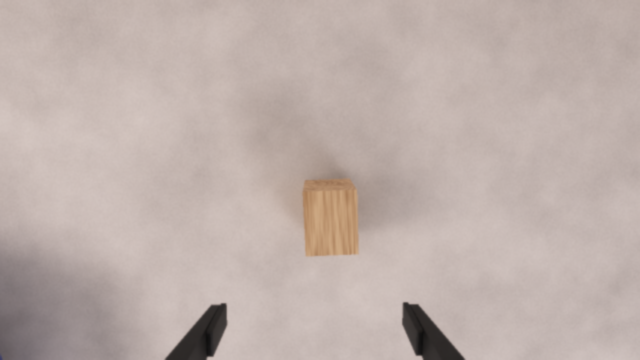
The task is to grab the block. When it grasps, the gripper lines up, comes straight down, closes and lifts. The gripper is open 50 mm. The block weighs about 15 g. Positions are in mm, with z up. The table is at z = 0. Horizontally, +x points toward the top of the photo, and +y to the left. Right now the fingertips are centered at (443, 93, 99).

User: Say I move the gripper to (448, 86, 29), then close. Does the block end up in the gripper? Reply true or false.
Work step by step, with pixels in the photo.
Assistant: Open fingertips: (275, 230) and (383, 229)
Their height above the table: 29 mm
Way in: clear.
The fingers overlap it by 8 mm from their tips.
Width at the pads: 23 mm
Once gripped, the pads press on it head-on.
Weight: about 15 g
Center of mass: (329, 214), 5 mm horizontally from the middle of where it's gripped
The pads can hold that.
Answer: true

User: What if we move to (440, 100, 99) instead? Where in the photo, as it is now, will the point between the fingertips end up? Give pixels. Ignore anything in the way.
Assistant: (291, 323)

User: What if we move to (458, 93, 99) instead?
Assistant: (314, 260)

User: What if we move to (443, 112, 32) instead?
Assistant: (273, 243)

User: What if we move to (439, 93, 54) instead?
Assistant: (315, 269)

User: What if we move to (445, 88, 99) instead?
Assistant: (331, 304)

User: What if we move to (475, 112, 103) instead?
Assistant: (242, 204)
